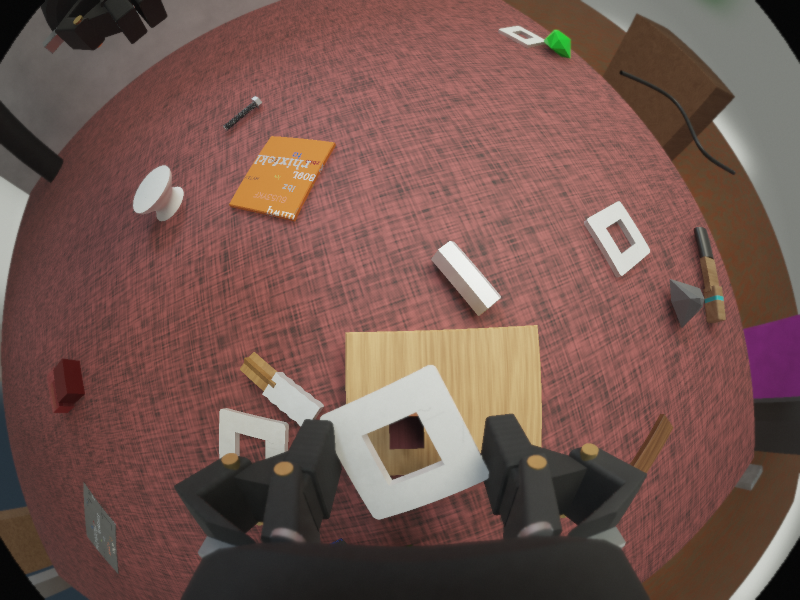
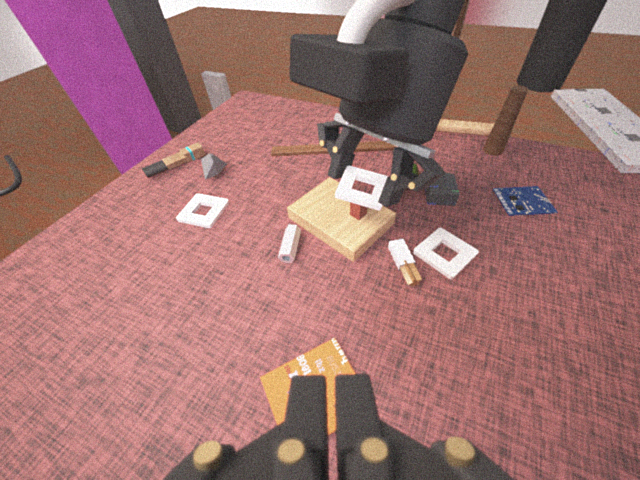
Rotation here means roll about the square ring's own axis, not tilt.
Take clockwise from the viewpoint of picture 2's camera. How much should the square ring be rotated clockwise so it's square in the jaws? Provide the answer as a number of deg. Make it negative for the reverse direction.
25

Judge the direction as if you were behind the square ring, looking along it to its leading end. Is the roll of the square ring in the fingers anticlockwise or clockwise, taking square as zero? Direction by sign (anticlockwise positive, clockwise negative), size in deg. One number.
25

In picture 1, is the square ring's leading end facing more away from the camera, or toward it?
Away
